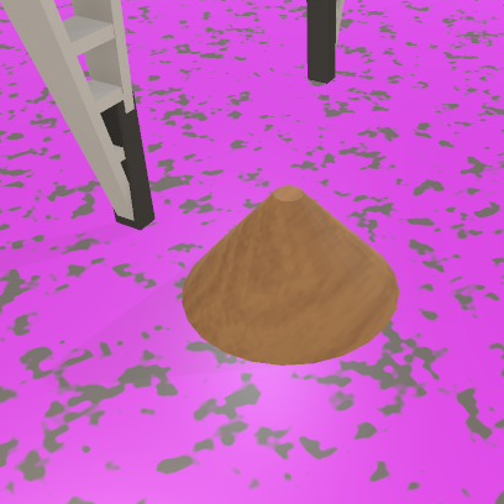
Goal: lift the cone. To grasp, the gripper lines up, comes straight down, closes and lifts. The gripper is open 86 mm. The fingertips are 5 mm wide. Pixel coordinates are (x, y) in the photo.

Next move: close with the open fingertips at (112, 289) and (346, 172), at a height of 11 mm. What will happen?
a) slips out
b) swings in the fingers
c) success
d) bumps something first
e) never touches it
a
